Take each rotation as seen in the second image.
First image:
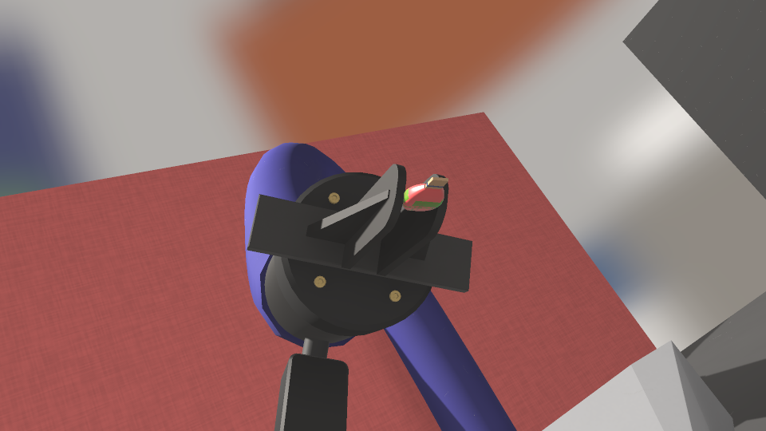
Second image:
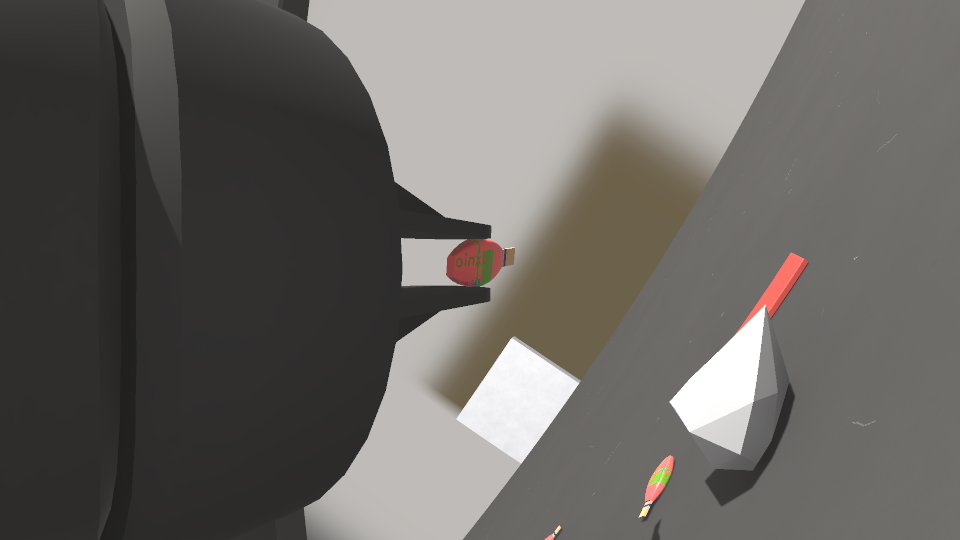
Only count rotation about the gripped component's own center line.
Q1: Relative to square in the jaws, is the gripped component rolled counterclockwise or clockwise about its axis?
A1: Clockwise

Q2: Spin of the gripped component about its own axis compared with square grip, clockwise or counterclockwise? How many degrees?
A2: Clockwise, 7 degrees

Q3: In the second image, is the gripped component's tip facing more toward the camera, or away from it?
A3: Away
